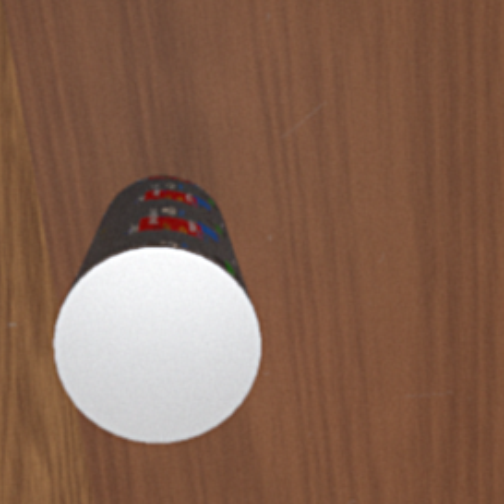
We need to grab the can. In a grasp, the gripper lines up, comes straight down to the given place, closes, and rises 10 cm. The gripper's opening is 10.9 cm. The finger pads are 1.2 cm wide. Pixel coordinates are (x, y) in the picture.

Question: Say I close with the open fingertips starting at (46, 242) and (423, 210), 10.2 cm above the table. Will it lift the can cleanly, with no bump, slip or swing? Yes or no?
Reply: No
